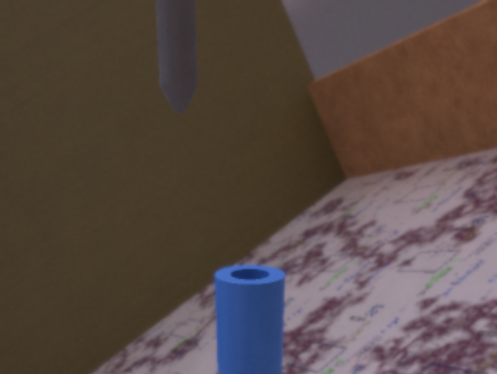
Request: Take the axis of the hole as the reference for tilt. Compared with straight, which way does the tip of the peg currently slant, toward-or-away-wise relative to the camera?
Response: Toward the camera
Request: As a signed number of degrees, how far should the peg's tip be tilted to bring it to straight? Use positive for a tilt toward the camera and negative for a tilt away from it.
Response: -8.2°
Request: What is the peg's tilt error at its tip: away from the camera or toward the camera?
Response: The tip is off by 8.2° toward the camera.
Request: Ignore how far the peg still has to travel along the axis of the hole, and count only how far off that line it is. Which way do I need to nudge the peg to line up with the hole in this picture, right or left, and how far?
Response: Right, 11 mm
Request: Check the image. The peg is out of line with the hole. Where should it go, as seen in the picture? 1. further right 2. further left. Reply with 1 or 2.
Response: 1
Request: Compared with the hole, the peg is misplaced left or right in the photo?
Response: Left
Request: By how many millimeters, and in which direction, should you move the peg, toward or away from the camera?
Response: 12 mm away from the camera
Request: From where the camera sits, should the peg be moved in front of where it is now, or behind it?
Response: behind
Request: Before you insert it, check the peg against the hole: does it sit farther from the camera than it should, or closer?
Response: Closer
